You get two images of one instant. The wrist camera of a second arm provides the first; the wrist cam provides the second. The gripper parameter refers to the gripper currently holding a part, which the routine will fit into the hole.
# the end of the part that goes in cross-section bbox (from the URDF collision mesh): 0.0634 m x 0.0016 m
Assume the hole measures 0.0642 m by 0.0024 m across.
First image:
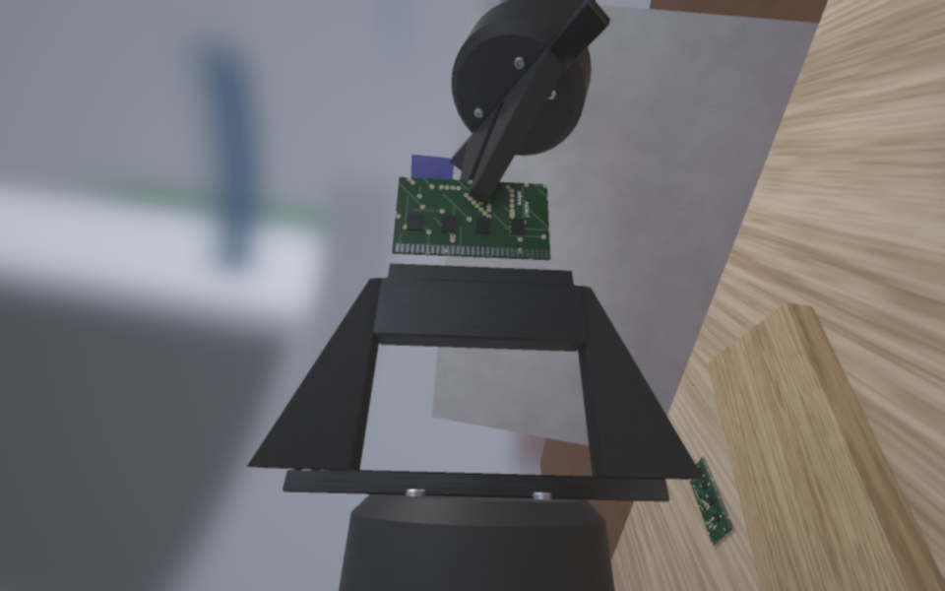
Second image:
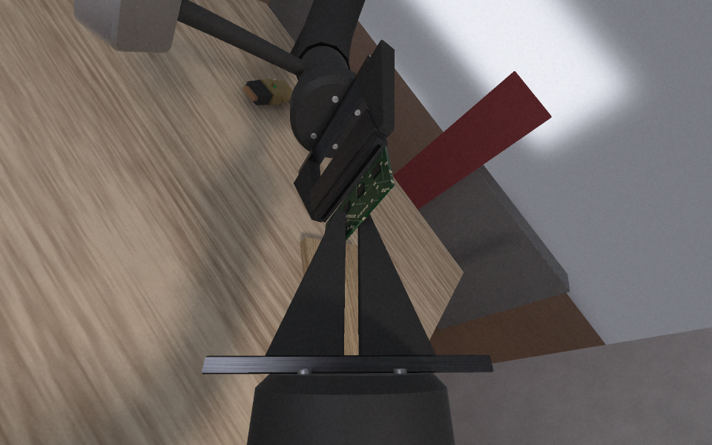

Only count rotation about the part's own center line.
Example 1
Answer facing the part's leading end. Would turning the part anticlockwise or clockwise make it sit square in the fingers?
Clockwise

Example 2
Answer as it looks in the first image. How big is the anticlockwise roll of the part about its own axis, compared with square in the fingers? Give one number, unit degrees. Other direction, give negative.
29

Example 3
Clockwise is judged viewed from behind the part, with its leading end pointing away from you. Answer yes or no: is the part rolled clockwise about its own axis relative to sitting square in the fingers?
Yes

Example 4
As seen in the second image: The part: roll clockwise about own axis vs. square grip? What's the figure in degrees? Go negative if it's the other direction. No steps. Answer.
29

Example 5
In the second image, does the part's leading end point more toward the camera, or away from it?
Away
